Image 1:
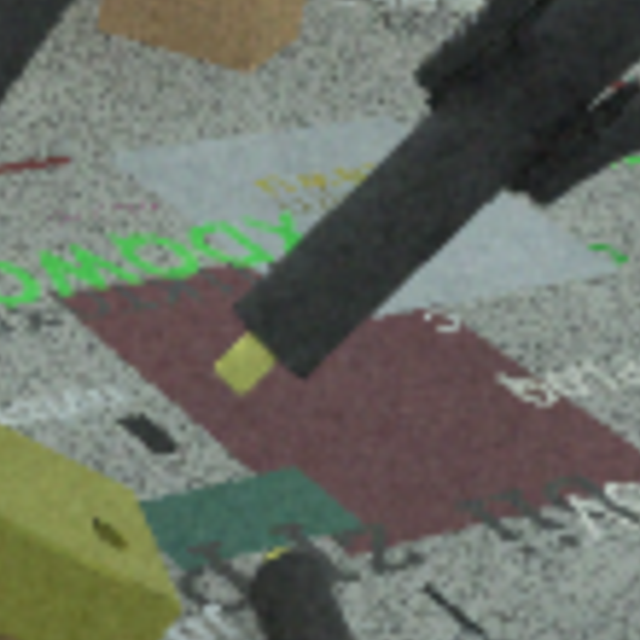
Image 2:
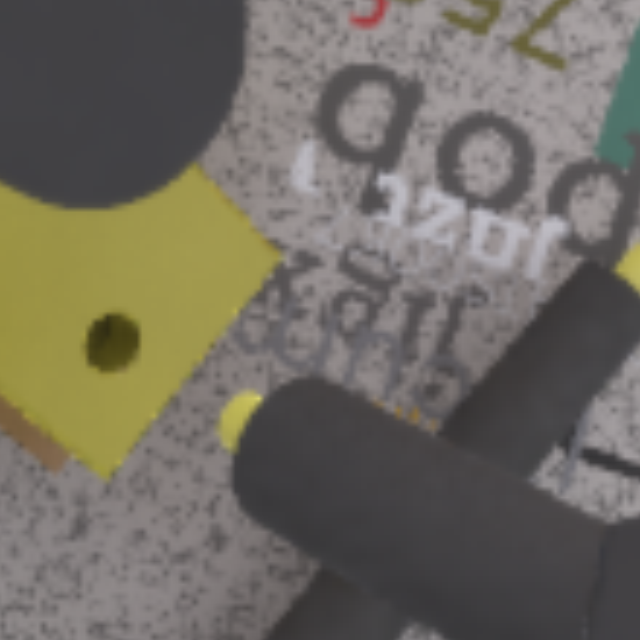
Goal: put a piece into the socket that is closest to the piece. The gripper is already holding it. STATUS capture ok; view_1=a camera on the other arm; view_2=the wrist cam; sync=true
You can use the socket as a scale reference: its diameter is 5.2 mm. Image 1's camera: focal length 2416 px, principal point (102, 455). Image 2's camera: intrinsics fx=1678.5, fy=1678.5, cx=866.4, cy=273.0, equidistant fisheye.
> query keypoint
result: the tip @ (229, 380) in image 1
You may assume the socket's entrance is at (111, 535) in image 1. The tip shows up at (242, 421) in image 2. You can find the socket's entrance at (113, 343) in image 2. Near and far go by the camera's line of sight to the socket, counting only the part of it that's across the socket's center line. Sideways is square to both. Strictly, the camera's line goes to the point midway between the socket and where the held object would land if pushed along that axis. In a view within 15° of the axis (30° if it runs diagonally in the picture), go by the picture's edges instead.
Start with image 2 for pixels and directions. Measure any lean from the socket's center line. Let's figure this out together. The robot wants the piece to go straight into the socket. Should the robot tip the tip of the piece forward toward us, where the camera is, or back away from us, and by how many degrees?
Back away from us, 11 degrees.

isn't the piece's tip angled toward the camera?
yes
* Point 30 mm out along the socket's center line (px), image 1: (264, 336)
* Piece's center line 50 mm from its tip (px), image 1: (557, 64)
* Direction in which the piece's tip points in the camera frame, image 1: [-0.70, 0.68, 0.21]
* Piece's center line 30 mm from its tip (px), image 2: (535, 587)
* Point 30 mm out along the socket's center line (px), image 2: (287, 447)
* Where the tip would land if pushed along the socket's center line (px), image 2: (112, 343)
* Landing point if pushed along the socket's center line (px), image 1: (110, 534)

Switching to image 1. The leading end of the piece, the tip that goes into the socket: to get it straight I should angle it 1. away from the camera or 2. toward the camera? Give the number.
1

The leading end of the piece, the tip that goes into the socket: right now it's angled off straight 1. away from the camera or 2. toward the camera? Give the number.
2
